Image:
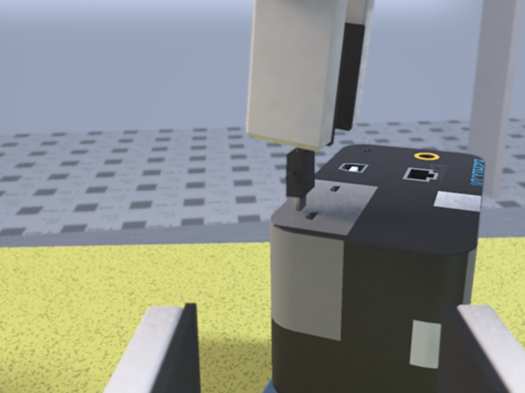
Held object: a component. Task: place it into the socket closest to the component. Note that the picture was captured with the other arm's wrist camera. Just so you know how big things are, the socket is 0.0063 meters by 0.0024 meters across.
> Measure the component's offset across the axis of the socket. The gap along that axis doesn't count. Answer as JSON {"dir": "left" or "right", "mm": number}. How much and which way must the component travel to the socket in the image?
{"dir": "right", "mm": 3.3}
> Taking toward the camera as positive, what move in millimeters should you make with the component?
3.2 mm
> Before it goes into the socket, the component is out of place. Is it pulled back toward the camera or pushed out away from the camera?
Pushed out
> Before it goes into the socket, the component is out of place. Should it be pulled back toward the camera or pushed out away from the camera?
Pulled back
